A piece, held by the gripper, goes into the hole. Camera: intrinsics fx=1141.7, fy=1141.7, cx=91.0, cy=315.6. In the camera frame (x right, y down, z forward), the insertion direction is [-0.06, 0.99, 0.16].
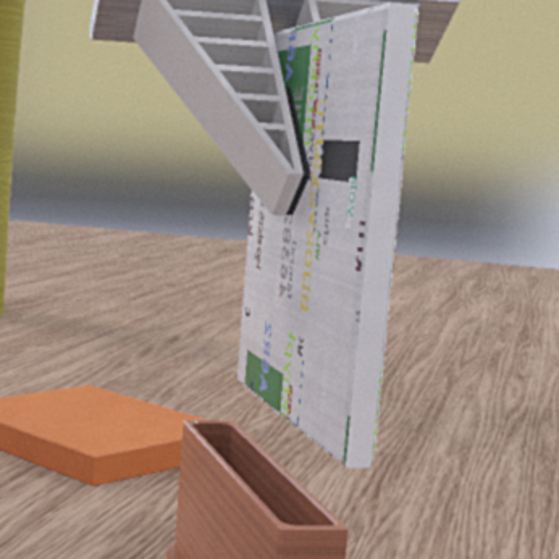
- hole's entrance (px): (253, 465)
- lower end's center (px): (295, 418)
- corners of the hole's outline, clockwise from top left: (190, 421), (230, 421), (339, 525), (286, 525)
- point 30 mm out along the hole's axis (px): (264, 339)
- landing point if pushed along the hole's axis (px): (292, 464)
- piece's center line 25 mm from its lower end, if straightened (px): (305, 313)

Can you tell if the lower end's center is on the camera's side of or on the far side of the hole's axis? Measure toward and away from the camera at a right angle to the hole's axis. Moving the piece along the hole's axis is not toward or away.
far side

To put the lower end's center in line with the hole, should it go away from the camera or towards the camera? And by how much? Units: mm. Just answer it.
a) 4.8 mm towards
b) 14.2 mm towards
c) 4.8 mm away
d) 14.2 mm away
a

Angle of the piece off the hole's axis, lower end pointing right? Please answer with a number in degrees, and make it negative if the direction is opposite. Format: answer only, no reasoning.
0

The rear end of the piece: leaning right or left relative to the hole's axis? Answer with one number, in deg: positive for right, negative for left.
0

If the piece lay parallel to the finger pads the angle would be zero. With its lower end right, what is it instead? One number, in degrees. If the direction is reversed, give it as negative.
0

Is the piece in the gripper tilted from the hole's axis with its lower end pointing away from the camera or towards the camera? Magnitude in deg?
0°
